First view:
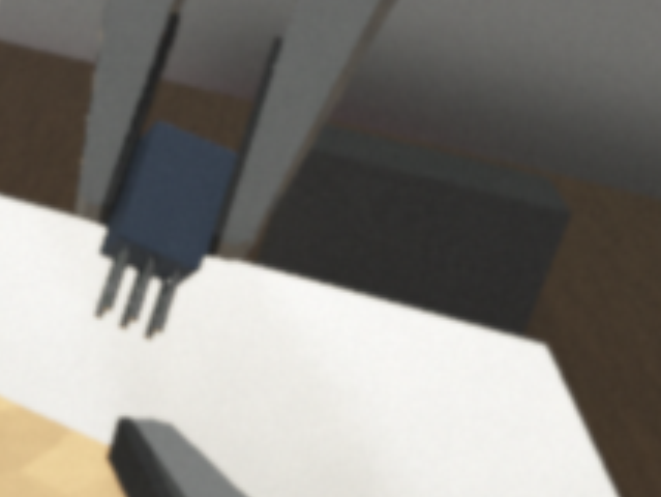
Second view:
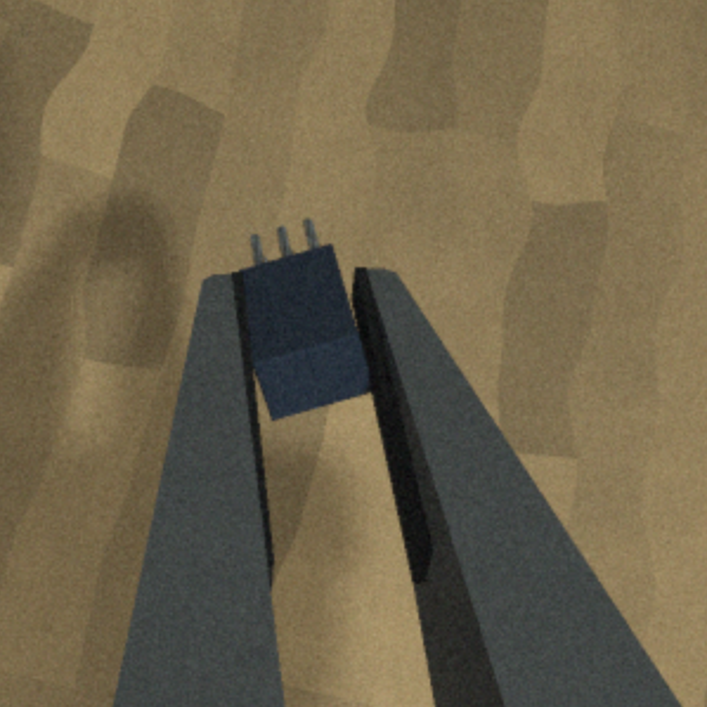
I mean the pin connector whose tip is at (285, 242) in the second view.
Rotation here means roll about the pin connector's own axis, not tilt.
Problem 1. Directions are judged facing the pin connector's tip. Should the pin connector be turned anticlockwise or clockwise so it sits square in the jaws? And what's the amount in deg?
anticlockwise, 17 deg
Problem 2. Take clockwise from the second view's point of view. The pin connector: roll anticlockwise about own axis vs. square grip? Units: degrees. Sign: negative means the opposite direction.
17
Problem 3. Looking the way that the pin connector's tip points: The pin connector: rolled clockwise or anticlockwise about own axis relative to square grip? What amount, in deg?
anticlockwise, 17 deg
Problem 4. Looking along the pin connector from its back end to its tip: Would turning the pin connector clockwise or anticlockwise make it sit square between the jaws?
clockwise
